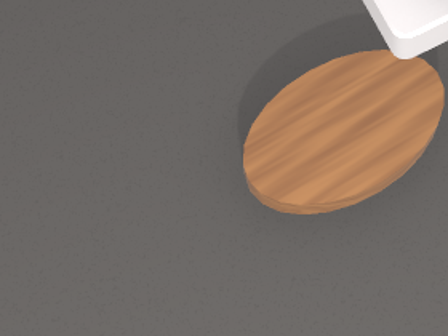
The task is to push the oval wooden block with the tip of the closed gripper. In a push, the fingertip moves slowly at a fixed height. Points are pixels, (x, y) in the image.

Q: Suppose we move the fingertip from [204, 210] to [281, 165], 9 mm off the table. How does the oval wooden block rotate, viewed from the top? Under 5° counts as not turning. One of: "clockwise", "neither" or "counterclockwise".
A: neither
